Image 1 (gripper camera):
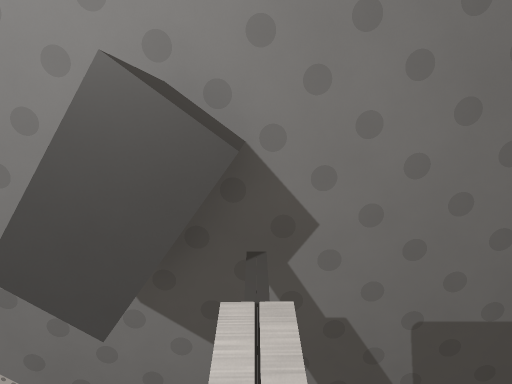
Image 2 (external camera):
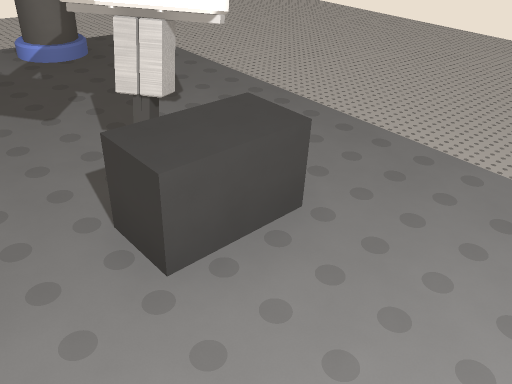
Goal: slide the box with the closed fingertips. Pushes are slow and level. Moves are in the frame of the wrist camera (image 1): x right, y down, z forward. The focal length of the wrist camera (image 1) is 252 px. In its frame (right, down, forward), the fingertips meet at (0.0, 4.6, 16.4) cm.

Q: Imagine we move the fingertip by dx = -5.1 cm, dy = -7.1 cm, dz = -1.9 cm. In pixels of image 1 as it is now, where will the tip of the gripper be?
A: (168, 149)

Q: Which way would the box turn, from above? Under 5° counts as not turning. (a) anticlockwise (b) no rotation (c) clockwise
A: a

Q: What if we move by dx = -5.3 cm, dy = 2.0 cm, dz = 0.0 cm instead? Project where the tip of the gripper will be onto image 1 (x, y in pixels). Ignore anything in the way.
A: (174, 293)
